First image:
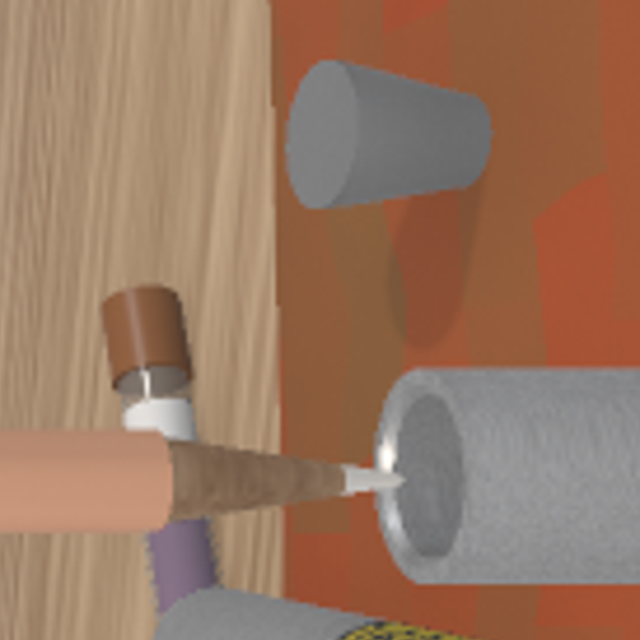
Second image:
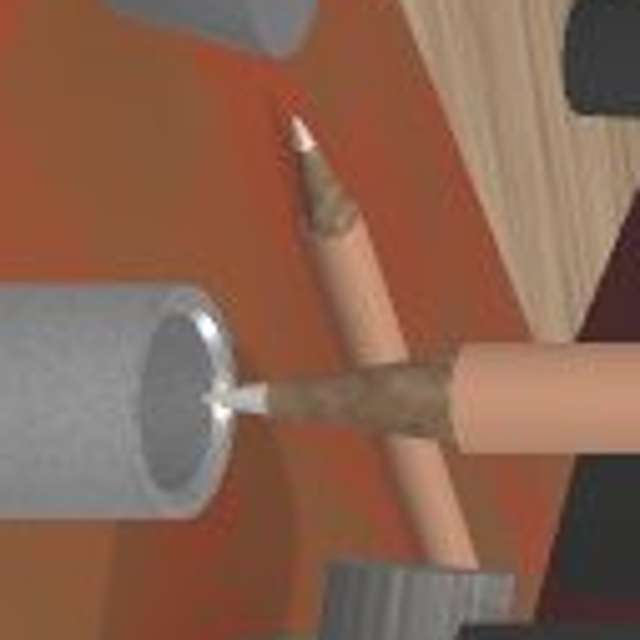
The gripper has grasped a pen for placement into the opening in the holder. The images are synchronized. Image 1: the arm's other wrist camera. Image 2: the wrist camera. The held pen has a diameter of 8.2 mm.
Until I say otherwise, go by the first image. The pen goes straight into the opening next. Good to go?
Yes. It's lined up and straight, so slide it straight in.
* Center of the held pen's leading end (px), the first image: (400, 479)
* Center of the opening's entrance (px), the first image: (420, 476)
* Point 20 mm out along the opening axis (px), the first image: (166, 476)
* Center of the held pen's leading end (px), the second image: (205, 398)
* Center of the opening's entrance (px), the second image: (186, 402)
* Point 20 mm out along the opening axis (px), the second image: (459, 402)
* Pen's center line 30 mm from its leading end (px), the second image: (616, 397)
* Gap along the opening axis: 1 mm
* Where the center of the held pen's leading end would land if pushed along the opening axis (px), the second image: (185, 398)
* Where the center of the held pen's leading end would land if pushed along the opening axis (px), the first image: (419, 479)
